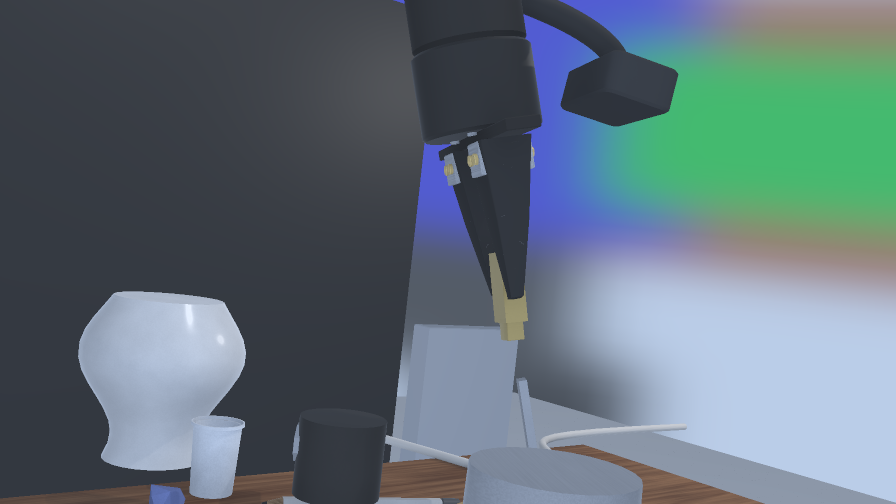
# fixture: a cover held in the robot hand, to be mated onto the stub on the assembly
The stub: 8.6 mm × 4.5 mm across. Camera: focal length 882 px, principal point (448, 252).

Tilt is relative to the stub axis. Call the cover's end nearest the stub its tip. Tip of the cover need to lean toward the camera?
No
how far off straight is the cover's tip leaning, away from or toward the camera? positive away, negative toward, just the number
-4°
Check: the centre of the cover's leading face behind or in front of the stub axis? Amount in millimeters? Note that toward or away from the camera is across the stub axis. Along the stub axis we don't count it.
Hard to tell from this view: somewhere between 3.0 mm in front and 9.0 mm behind. I'd look again from closer, or from another side.
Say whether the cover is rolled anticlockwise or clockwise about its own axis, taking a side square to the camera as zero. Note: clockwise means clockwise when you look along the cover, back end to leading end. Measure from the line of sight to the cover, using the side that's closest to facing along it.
Anticlockwise
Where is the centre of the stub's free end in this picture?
(521, 379)
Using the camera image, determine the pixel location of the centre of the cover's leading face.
(512, 339)
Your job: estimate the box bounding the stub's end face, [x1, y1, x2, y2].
[516, 377, 526, 381]
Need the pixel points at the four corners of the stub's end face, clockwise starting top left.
(516, 378), (524, 377), (526, 379), (518, 381)
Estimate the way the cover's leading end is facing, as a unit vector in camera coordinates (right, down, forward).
[0.09, 1.00, -0.04]
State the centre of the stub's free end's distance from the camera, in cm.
47.5 cm
